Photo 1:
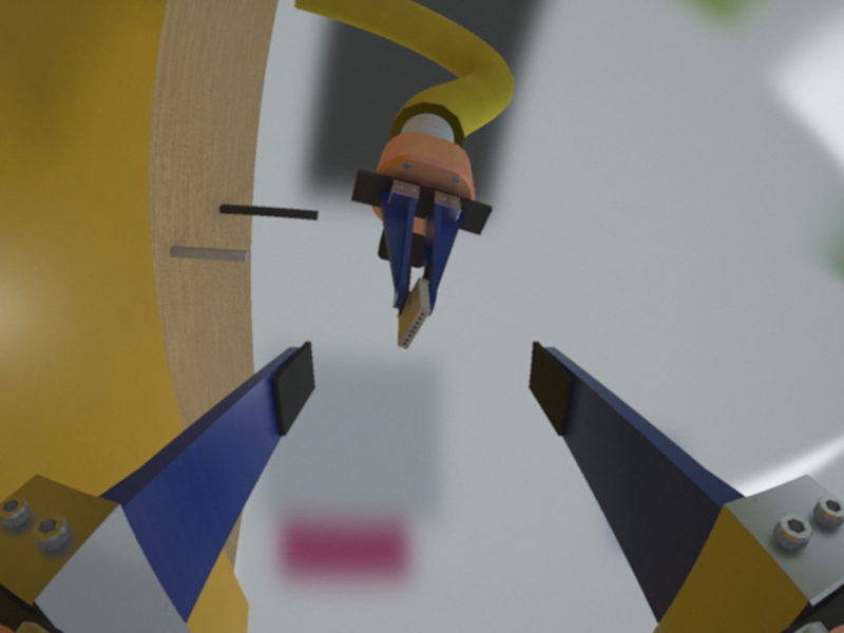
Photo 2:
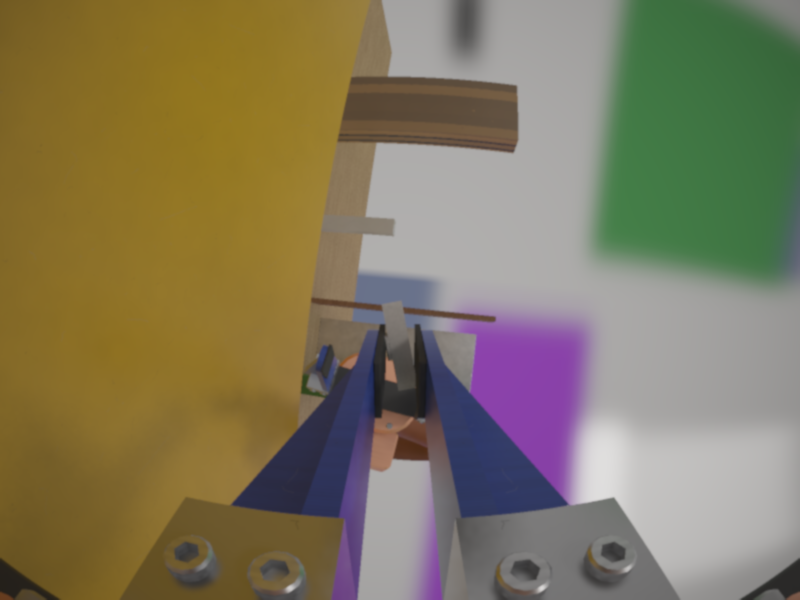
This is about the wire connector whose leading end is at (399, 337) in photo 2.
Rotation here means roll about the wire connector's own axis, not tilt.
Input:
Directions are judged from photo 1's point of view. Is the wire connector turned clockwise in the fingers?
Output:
Yes
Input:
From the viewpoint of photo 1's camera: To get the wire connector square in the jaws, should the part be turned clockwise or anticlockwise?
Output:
Anticlockwise
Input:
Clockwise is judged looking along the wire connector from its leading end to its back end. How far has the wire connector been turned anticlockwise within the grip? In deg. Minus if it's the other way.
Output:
-11
